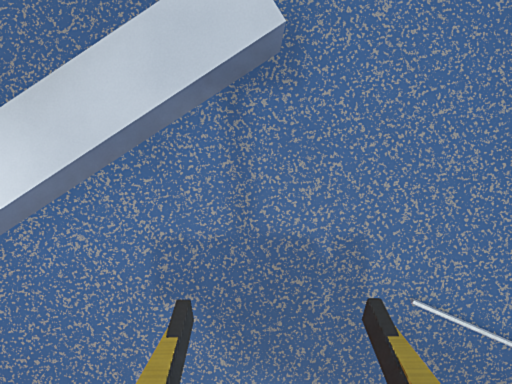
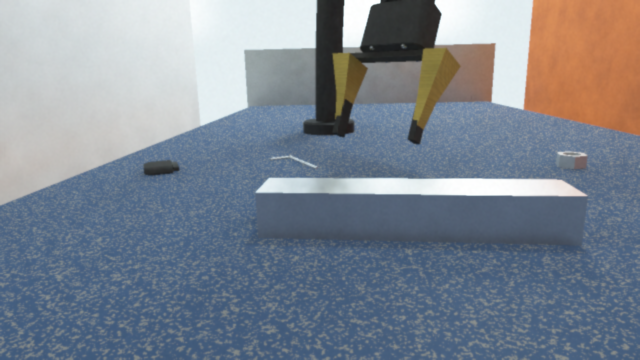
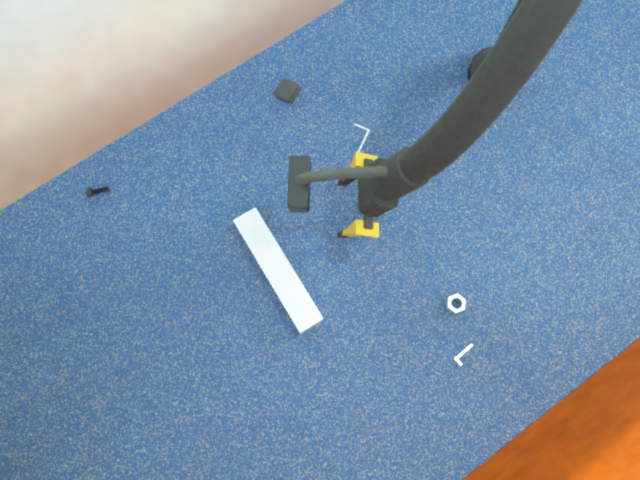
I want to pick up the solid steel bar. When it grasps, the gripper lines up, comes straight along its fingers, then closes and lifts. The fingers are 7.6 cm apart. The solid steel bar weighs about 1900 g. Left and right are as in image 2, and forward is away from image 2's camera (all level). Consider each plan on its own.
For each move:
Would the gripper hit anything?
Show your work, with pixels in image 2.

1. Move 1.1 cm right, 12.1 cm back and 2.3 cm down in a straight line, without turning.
Path of the gripper's tip: (373, 138) to (411, 198)
Height above the table: 4.3 cm to 2.0 cm
After 8.3 cm, a finger hits the solid steel bar at (447, 179).
Answer: Yes.

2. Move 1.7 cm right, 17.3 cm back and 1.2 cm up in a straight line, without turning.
Path of the gripper's tip: (373, 138) to (443, 163)
Height above the table: 4.3 cm to 5.4 cm
Nothing is in the way.
Answer: No.

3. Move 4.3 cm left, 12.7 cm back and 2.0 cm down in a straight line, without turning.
Path of the gripper's tip: (373, 138) to (331, 198)
Height above the table: 4.3 cm to 2.3 cm
After 8.6 cm, a finger hits the solid steel bar at (400, 179).
Answer: Yes.

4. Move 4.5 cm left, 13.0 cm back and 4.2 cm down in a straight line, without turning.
Path of the gripper's tip: (373, 138) to (328, 231)
Height above the table: 4.3 cm to 0.1 cm
After 8.5 cm, a finger hits the solid steel bar at (396, 191).
Answer: Yes.
